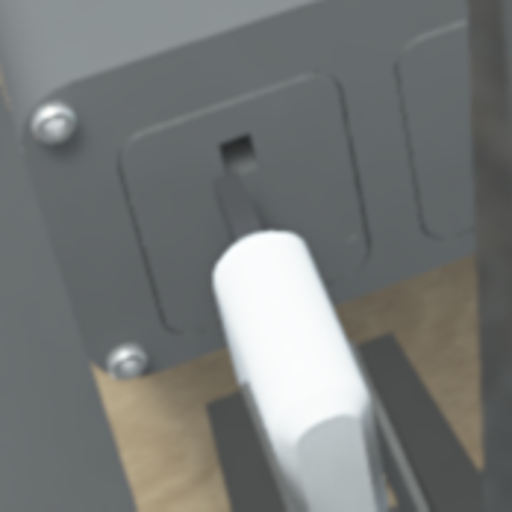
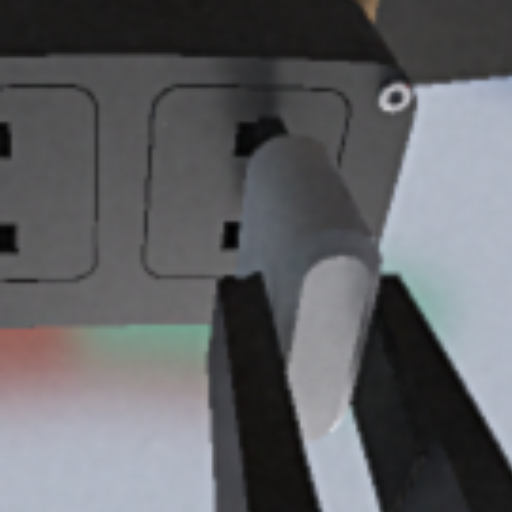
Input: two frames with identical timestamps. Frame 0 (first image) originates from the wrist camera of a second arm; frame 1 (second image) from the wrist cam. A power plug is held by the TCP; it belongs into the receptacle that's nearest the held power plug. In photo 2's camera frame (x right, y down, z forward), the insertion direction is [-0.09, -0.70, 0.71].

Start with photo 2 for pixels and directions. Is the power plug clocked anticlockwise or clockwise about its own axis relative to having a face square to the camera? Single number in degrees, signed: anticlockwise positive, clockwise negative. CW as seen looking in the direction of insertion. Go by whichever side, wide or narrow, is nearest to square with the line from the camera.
-23

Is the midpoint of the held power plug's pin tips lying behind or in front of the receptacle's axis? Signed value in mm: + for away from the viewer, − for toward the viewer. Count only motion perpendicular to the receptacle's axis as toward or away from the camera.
-1

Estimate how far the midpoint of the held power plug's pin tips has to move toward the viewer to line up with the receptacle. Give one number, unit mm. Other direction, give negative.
-1

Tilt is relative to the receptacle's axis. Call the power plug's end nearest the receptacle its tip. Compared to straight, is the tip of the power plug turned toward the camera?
No

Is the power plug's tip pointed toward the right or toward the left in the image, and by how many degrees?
Toward the left, 2°

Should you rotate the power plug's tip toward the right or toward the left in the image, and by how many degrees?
Toward the right, 2°

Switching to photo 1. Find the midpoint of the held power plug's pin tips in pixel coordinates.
x=237, y=231

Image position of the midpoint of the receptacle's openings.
x=250, y=208

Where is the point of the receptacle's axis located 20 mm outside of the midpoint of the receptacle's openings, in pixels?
x=288, y=298

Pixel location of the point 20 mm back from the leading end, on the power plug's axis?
x=278, y=333

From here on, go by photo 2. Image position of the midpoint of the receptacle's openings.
x=242, y=189

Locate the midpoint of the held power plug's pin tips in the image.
x=260, y=186

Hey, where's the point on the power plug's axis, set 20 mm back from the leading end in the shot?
x=283, y=249

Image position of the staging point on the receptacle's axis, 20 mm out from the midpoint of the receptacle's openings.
x=261, y=262

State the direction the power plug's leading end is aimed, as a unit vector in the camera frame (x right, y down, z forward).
[-0.09, -0.61, 0.79]

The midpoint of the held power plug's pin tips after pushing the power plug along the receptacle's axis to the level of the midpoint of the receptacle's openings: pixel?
x=259, y=181

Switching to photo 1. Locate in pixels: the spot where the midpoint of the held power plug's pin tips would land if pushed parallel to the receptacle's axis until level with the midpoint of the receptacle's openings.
x=234, y=224

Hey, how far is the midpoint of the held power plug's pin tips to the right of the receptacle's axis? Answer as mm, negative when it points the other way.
-3

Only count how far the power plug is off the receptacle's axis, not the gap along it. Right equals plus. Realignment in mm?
3 mm
